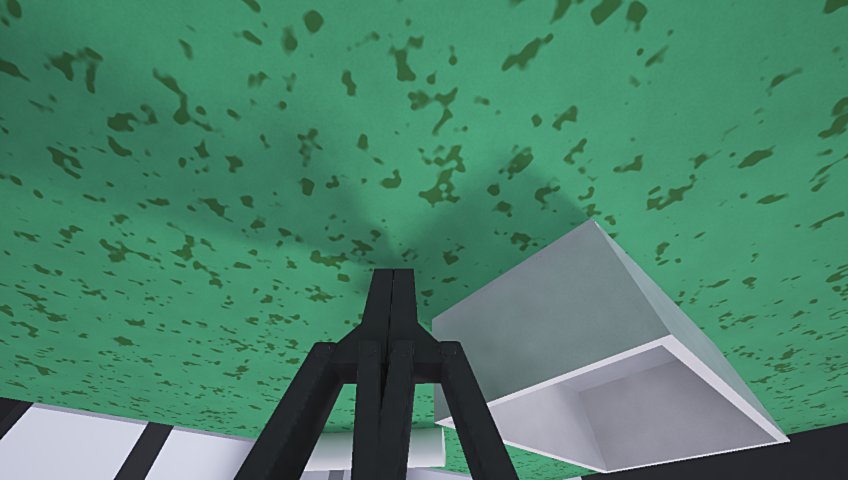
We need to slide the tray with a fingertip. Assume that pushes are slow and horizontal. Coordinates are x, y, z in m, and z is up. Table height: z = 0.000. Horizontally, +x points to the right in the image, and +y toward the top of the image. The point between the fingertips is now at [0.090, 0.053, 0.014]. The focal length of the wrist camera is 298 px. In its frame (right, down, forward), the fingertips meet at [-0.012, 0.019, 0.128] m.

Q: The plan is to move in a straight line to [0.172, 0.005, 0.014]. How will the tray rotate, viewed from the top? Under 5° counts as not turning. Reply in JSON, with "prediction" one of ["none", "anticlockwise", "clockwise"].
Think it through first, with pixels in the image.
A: The push goes from [395, 283] to [555, 340].
In the image, it goes mostly right.
The center of mass is at [594, 364]. Projected to the push's height, it's at [590, 354].
The push's line passes through the center of mass.
Pushing right, through the center of mass, slides it with almost no turn.
Answer: {"prediction": "none"}

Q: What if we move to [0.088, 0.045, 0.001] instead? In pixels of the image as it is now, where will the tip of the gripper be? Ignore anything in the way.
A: [393, 273]
